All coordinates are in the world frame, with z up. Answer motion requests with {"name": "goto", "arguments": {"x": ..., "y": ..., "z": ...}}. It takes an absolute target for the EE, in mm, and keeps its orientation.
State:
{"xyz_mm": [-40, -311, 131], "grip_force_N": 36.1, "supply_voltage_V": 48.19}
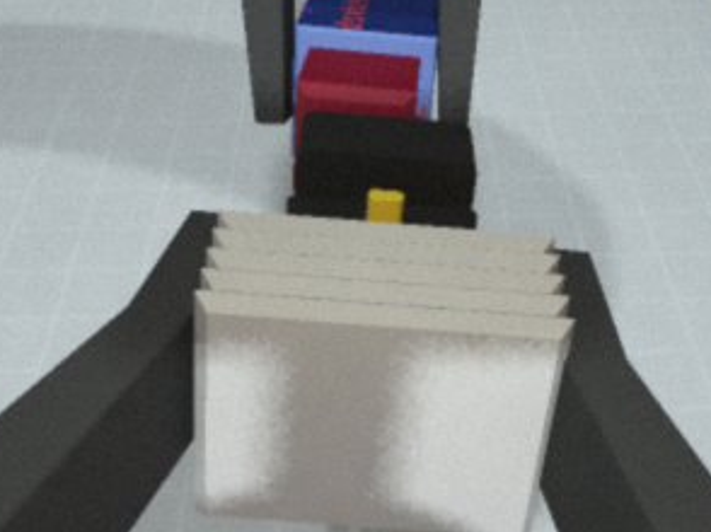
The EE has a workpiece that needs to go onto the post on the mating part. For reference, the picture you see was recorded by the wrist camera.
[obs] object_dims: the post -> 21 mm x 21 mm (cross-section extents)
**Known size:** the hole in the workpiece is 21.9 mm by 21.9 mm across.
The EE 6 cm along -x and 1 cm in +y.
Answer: {"name": "goto", "arguments": {"x": -100, "y": -301, "z": 131}}
